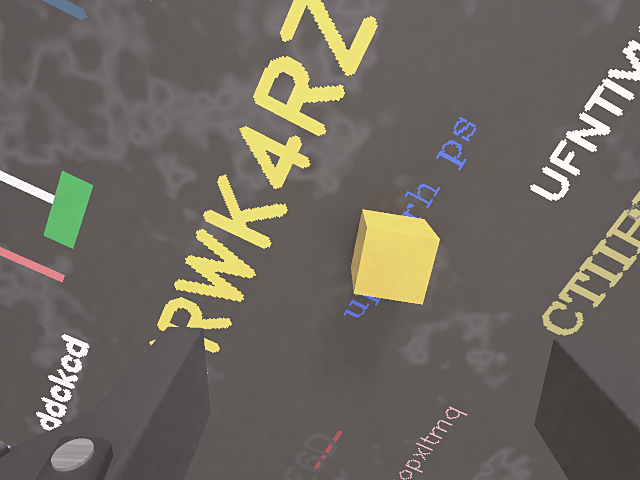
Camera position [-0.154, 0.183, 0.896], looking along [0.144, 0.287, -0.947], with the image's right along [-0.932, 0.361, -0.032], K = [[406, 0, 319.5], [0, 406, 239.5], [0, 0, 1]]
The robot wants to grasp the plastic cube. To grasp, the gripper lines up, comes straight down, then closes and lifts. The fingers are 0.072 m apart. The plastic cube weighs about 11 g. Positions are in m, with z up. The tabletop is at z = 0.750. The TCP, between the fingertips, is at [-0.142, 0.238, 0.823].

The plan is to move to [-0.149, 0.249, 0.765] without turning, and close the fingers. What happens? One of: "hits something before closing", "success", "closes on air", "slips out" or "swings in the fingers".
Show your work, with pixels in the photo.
Open fingertips: [285, 289] and [489, 295]
Their height above the table: 0.015 m
Way in: clear.
The fingers overlap it by 0.008 m from their tips.
Width at the pads: 0.024 m
Once gripped, the pads press on it head-on.
Weight: about 11 g
Center of mass: [390, 254], 0.008 m horizontally from the middle of where it's gripped
The pads can hold that.
Answer: success
